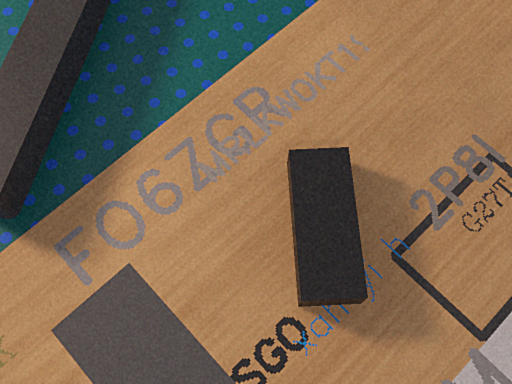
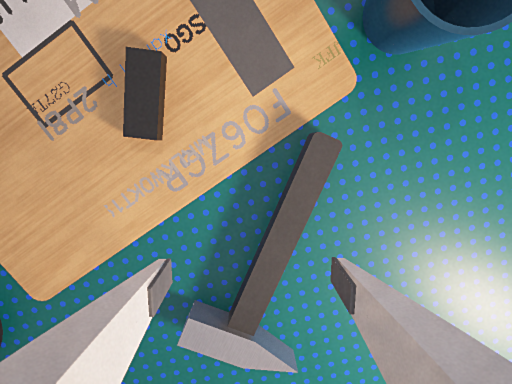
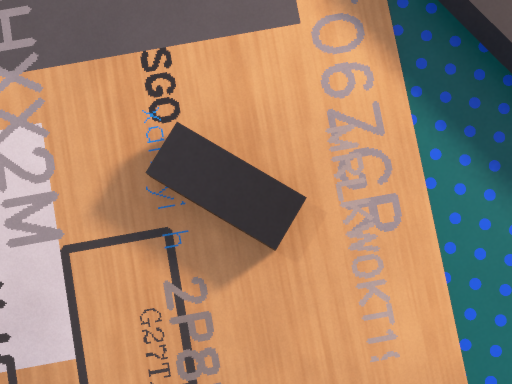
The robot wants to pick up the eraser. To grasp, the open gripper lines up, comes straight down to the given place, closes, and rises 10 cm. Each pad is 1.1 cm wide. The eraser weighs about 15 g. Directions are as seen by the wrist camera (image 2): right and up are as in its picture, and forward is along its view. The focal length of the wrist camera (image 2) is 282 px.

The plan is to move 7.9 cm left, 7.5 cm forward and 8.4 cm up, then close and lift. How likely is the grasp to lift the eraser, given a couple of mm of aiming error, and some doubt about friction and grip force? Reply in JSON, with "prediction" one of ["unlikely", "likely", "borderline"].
{"prediction": "borderline"}
